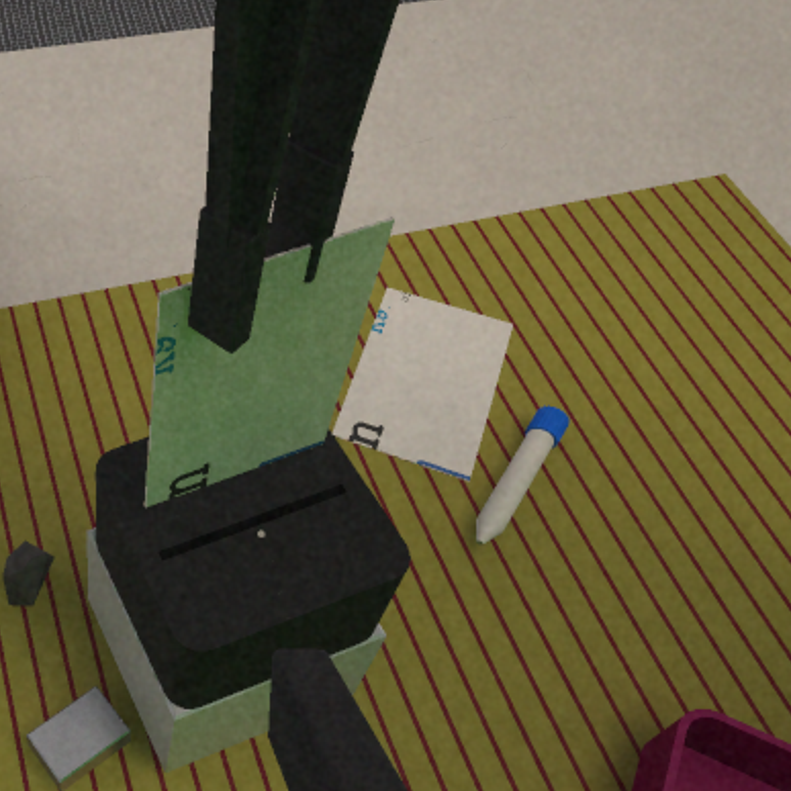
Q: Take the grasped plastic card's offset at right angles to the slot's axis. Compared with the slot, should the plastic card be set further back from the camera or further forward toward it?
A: Further forward

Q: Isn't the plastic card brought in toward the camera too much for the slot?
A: No

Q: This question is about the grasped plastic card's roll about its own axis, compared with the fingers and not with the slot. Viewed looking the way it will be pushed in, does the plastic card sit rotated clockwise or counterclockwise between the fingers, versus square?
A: clockwise

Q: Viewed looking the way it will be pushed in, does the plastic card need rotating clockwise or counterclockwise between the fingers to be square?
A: counterclockwise

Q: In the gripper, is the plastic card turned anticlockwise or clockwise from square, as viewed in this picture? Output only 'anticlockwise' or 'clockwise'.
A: clockwise

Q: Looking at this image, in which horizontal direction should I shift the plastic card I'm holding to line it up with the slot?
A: To the right.

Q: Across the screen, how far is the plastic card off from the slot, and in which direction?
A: 8 mm to the left
